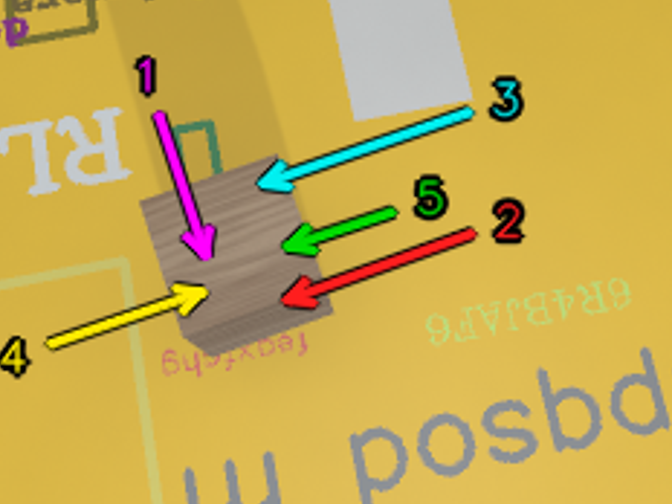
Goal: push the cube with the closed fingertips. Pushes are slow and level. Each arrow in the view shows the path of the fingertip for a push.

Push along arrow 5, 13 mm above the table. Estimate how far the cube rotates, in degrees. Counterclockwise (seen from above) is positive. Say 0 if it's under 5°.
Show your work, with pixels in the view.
The push goes from (391, 212) to (288, 246).
In the view, it goes mostly left.
The center of mass is at (243, 261).
The push's line passes through the center of mass.
Pushing left, through the center of mass, slides it with almost no turn.
Answer: 0
